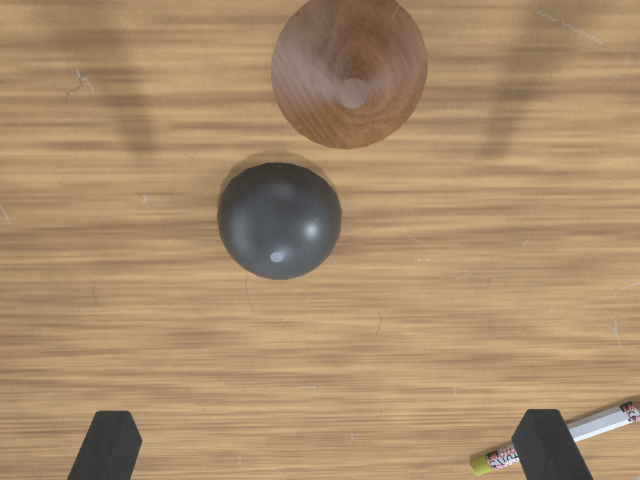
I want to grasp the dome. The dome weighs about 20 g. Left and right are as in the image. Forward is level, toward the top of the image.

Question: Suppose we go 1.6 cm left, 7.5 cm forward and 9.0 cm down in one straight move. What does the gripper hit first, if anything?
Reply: The table
